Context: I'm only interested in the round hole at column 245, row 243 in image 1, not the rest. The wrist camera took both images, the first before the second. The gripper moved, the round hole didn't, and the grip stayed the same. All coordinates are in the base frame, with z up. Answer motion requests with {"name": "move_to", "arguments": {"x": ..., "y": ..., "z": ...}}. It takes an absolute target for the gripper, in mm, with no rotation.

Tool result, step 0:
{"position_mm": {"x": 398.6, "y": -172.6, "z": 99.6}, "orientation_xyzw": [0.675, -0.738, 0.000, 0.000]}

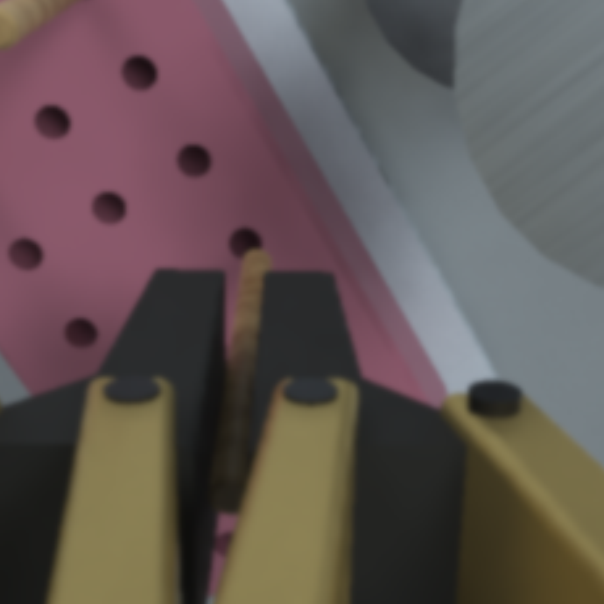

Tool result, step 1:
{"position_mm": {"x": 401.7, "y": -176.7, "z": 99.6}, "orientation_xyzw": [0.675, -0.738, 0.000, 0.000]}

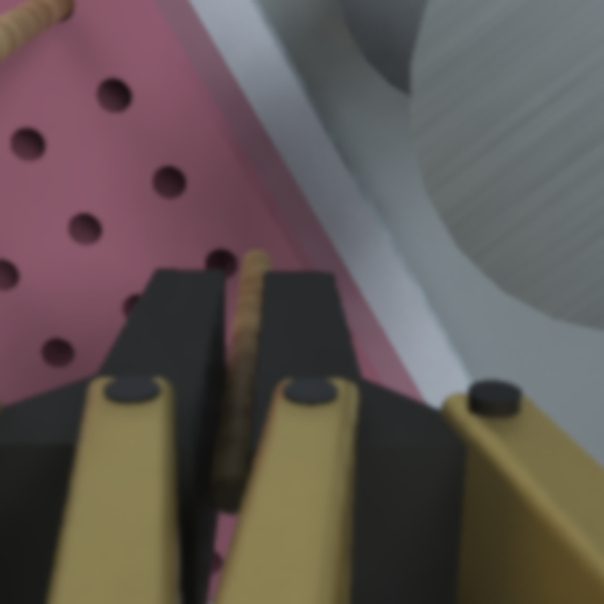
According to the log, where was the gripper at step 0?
{"x": 398.6, "y": -172.6, "z": 99.6}
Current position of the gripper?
{"x": 401.7, "y": -176.7, "z": 99.6}
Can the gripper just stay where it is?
{"name": "move_to", "arguments": {"x": 401.7, "y": -176.7, "z": 99.6}}
